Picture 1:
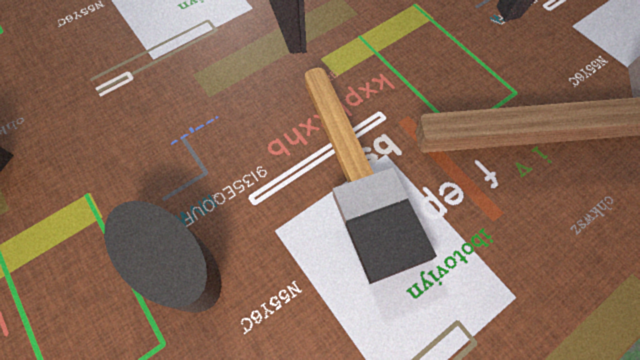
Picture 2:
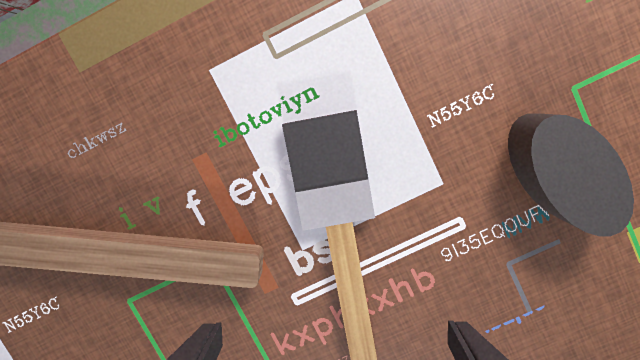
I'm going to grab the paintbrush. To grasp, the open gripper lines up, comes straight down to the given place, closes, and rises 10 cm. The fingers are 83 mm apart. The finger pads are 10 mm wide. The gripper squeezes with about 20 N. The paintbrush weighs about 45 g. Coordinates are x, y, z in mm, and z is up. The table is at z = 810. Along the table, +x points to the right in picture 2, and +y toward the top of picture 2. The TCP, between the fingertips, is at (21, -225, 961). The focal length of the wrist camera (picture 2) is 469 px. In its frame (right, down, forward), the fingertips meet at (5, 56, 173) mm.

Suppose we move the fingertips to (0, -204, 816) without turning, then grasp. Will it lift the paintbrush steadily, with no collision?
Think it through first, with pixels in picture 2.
Open fingertips: (239, 198) and (363, 196)
Their height above the table: 6 mm
Way in: a finger hits the paintbrush at (366, 191).
Answer: No.

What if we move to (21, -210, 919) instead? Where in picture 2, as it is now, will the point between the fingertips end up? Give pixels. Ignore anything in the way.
(333, 257)

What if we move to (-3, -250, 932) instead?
(277, 352)

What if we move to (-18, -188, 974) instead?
(216, 248)

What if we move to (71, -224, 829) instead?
(410, 233)
